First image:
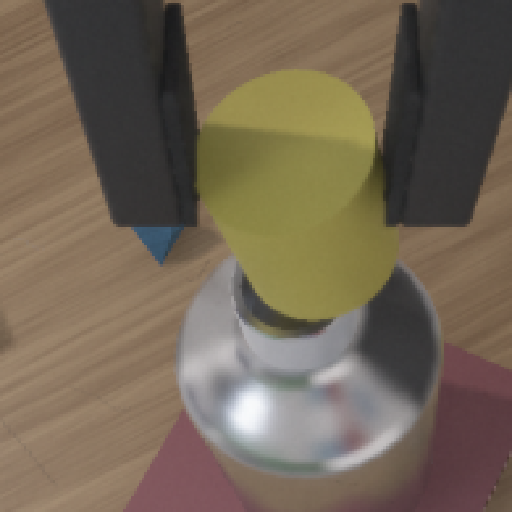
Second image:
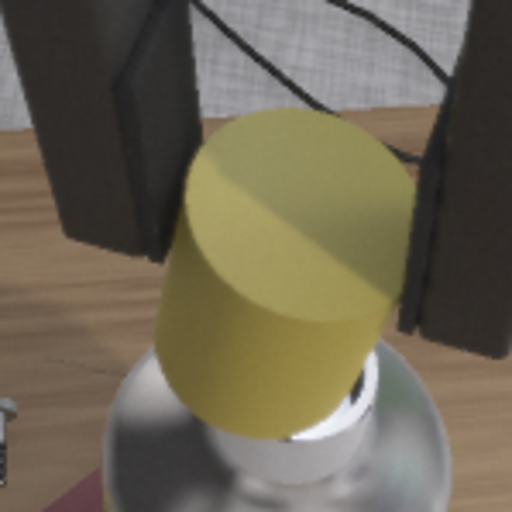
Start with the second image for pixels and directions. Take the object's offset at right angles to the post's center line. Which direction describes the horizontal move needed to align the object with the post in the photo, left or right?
Right
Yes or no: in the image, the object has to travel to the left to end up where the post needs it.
No
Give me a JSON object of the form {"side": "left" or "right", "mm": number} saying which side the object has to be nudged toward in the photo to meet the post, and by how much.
{"side": "right", "mm": 5.7}
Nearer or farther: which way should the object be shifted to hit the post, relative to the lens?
Farther
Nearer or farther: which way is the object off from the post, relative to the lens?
Nearer
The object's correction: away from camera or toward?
Away from the camera.
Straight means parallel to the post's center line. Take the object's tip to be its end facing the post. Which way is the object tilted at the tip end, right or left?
Left
